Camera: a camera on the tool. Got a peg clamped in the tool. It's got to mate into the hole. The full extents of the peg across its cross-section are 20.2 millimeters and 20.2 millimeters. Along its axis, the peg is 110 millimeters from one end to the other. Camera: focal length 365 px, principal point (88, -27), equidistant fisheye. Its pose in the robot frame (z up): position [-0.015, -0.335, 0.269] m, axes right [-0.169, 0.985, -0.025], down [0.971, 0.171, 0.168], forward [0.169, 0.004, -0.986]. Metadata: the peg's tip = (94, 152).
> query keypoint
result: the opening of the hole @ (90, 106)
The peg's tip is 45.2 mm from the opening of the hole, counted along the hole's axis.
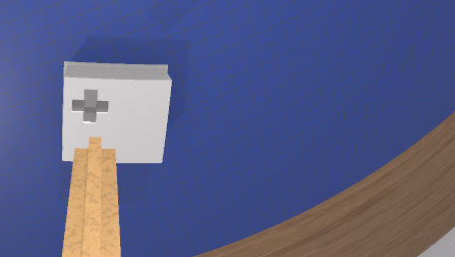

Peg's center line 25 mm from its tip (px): (93, 183)
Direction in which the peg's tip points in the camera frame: [0.03, -0.14, 0.99]
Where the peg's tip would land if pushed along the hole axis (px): (95, 116)
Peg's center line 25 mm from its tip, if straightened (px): (94, 179)
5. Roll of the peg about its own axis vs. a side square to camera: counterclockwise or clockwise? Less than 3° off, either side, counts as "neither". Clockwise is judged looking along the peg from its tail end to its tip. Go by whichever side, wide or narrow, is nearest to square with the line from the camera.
neither
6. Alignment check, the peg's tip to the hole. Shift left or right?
Left
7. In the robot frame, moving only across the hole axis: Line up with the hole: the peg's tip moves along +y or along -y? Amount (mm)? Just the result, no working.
4.2 mm -y
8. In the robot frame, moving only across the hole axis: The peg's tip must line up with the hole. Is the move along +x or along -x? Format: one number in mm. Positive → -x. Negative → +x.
+5.9
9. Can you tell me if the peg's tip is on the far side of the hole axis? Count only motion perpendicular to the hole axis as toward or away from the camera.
Yes
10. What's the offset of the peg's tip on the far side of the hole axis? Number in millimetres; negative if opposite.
+6.5
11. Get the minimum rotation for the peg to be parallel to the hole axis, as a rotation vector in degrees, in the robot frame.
[0, -6, 0]
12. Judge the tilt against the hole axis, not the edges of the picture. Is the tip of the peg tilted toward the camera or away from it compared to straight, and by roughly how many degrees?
Toward the camera, 6°
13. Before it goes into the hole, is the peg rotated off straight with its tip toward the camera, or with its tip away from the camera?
It's rotated with its tip toward the camera.
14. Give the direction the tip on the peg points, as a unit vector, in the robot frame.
[0.02, 0.01, -1.00]
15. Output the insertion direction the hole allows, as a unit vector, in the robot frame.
[0.12, 0.02, -0.99]
